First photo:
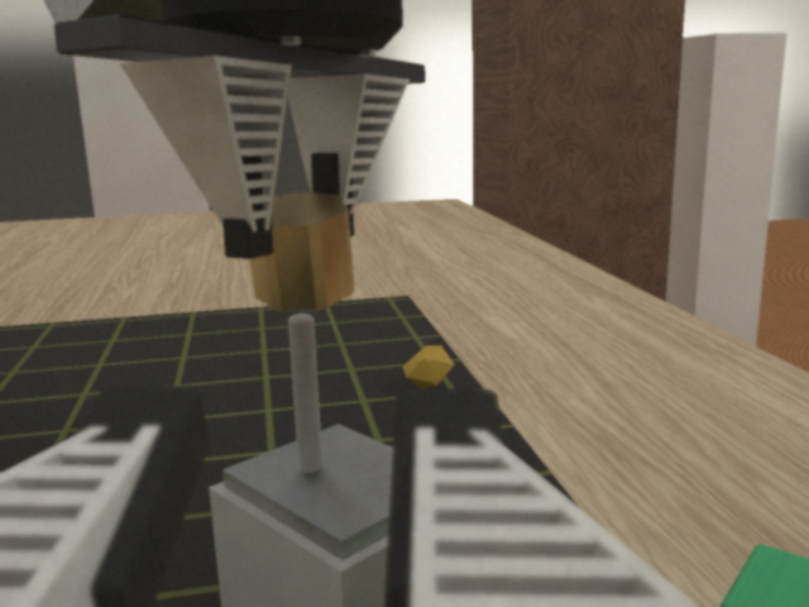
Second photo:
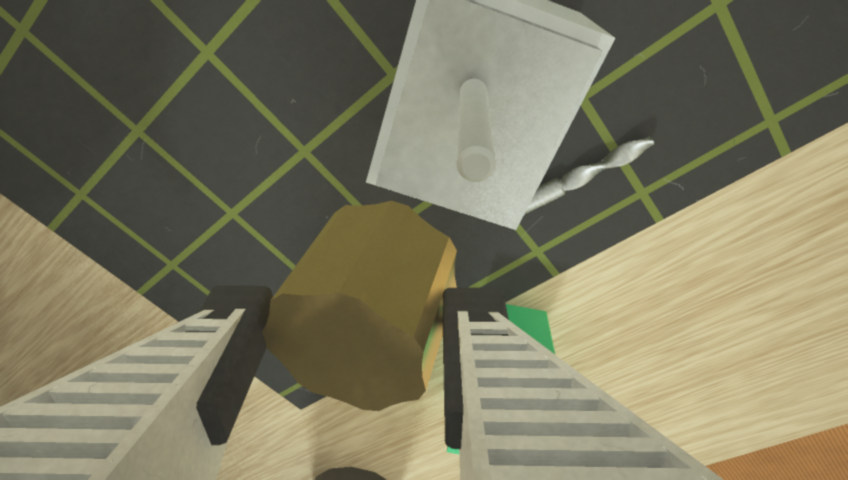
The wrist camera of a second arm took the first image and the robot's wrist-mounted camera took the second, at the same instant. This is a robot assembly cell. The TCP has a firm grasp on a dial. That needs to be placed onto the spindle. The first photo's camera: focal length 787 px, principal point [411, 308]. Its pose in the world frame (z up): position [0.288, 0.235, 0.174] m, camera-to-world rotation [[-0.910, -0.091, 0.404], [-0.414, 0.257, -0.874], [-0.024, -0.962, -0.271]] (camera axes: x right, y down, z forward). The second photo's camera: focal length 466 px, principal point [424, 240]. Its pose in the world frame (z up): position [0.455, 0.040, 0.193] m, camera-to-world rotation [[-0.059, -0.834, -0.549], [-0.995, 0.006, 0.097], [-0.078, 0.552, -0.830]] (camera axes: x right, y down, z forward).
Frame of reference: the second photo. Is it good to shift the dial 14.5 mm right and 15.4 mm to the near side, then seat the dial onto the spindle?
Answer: No. Tilt the dial's tail end 10 degrees right and 5 degrees to the near side, pivoting on its leading end. Then make that move, and push it straight on.
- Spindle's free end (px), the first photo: [300, 316]
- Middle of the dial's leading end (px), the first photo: [305, 290]
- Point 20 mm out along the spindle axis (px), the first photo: [296, 252]
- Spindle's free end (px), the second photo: [476, 166]
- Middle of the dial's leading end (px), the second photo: [390, 259]
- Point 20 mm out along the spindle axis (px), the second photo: [478, 218]
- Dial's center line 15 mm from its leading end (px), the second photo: [362, 315]
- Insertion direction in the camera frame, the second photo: [0.08, -0.55, 0.83]
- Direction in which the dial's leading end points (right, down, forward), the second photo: [0.25, -0.59, 0.77]
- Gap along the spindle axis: 13.4 mm
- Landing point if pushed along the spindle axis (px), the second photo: [398, 223]
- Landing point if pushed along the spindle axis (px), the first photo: [308, 336]
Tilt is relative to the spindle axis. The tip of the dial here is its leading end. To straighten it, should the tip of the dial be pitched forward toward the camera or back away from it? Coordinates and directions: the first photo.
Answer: The tip should be pitched forward toward the camera.
